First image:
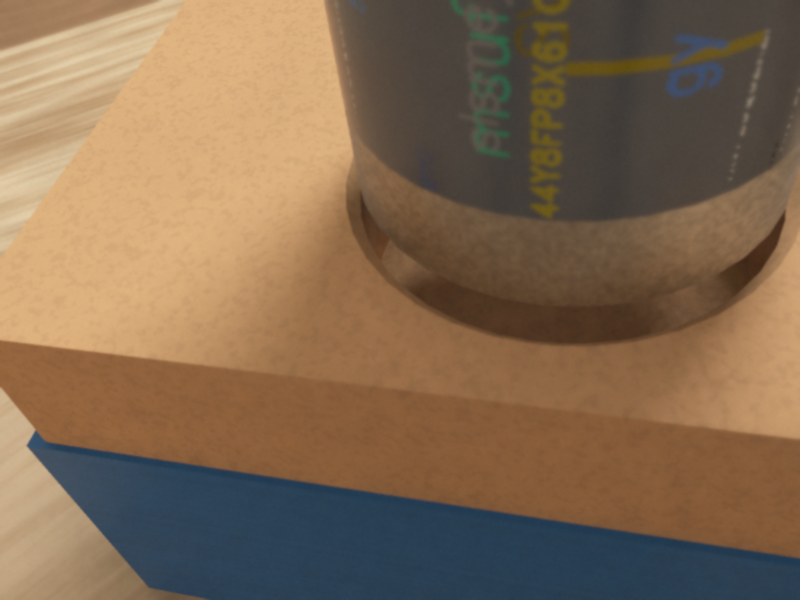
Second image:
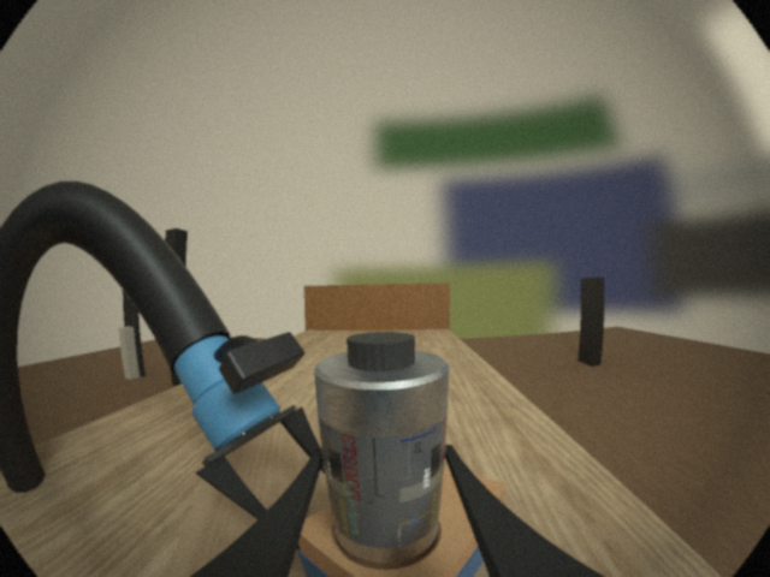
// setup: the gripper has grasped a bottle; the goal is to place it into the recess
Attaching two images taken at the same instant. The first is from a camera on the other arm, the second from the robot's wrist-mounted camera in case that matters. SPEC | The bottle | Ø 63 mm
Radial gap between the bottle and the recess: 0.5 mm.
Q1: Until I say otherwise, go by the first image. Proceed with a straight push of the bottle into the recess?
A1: Yes. It's lined up and straight, so guide it straight in.
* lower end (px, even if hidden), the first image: [566, 155]
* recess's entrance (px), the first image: [564, 170]
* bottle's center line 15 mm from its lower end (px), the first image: [571, 70]
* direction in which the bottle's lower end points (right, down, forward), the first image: [0.11, 0.65, 0.75]
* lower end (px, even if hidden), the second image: [386, 526]
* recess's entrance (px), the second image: [386, 529]
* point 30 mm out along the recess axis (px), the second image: [385, 497]
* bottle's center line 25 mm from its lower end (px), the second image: [385, 500]
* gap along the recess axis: 3 mm
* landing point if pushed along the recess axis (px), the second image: [386, 529]
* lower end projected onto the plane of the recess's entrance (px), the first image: [565, 170]
